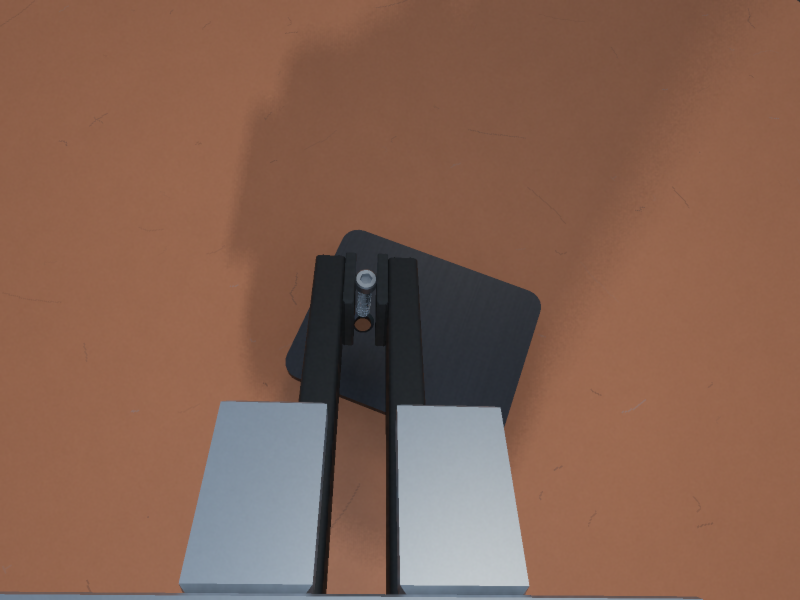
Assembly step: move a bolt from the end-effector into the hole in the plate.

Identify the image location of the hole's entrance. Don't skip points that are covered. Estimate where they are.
(362, 322)

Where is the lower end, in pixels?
(362, 311)

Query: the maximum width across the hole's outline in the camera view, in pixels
17 px

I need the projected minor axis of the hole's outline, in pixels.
16 px

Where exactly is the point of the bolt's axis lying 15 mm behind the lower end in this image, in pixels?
(365, 281)

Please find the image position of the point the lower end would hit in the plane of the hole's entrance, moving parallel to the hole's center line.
(362, 329)

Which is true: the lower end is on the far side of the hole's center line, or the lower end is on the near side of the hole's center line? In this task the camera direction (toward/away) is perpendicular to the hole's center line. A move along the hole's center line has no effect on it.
near side

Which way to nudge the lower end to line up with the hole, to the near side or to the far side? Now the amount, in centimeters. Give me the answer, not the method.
far side, 0.21 cm

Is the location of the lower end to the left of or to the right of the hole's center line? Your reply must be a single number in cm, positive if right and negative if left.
0.00

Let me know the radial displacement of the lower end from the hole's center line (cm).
0.21 cm
